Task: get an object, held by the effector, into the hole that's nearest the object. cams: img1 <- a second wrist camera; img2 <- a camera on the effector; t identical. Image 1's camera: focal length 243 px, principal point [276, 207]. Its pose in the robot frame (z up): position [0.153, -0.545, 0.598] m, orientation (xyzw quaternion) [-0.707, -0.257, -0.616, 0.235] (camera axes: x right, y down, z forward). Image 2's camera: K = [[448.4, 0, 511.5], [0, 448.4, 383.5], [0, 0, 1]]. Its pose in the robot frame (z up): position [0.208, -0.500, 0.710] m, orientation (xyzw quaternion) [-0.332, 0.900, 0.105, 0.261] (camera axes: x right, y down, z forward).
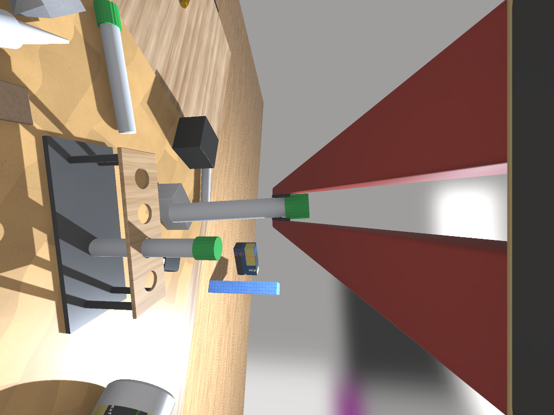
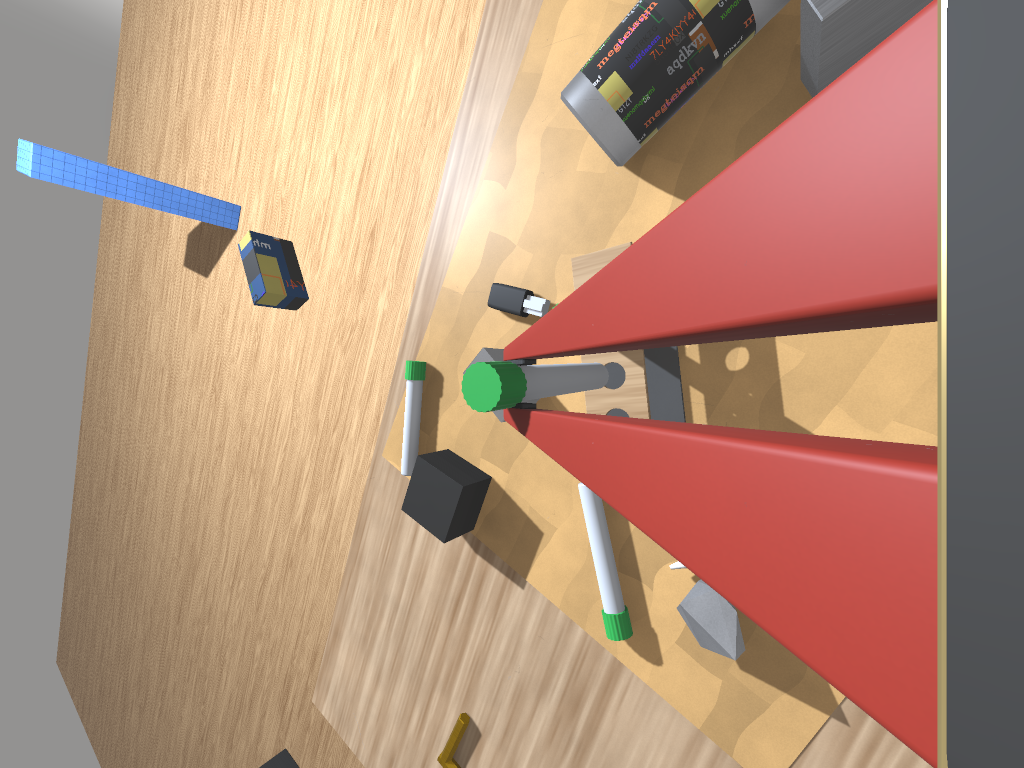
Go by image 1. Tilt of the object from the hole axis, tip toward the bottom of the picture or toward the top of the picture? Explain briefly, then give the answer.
Tip at [172, 213]
50 mm back along its center line: [244, 209]
If it were straight, that would be at [244, 212]
The difference has a component of 3.0 px toward the top of the picture
At about 1.53 px/mm, that's 3.0 / 1.53 = 2.0 mm
Its tail end leans asin(2.0 / 50) = 2° that way, so its tip points toward the bottom of the picture
Answer: Down
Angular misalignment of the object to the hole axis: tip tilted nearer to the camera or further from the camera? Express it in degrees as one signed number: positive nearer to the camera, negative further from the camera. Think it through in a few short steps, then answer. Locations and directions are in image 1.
If it were straight, the object would be seen about 59° from end-on
It's seen about 60° from end-on
Its tail end leans 60 - 59 = 1° further from the camera, so its tip points nearer to the camera
Answer: 1
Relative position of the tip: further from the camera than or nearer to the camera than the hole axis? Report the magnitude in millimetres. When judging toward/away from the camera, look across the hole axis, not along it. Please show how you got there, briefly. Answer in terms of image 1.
Image 1: tip at [172, 213], hole at [145, 213]
Image 2: tip at [597, 375], hole at [612, 375]
Let g be the gap along the axis, d the offset away from image 1's camera, and s the offset downward in image 1
s ≈ 0.0 mm
In image 1 it looks 16.2 mm out along the axis: 0.81 g + 0.59 d = 16.2
In image 2 it looks 7.2 mm out along the axis: 0.34 g + 0.94 d - 0.01 s = 7.2
Solving: g = 19.6 mm, d = 0.6 mm
Answer: Further, 0.6 mm
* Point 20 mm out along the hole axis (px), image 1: [172, 213]
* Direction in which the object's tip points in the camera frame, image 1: [-0.99, 0.05, 0.11]
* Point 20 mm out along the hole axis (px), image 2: [597, 375]
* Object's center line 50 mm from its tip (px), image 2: [546, 380]
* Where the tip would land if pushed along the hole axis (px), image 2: [611, 375]
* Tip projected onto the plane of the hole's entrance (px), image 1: [145, 213]
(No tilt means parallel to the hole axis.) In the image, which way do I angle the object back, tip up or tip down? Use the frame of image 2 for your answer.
Tip down
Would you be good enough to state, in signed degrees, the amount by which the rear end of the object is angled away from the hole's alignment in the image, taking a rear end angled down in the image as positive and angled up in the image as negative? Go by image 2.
+2°
